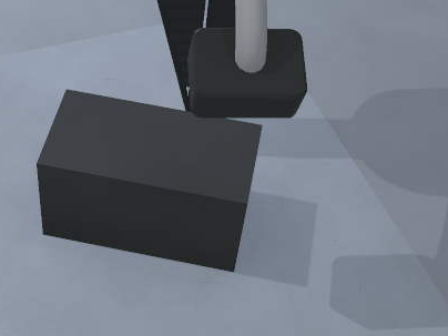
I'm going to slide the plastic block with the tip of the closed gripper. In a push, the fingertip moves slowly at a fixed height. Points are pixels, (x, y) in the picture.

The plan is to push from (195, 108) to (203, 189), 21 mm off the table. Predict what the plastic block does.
It slides, and turns clockwise by about 20° (seen from above).
